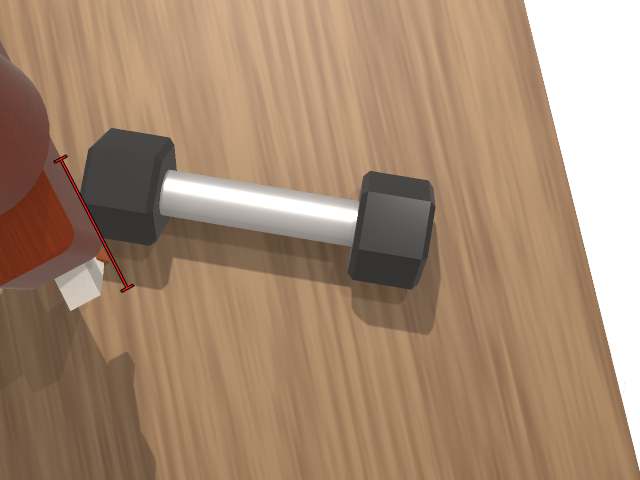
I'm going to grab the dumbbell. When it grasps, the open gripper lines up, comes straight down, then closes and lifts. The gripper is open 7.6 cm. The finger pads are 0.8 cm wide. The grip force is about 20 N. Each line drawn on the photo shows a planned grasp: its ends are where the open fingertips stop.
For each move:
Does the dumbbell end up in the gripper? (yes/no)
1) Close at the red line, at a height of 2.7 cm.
no
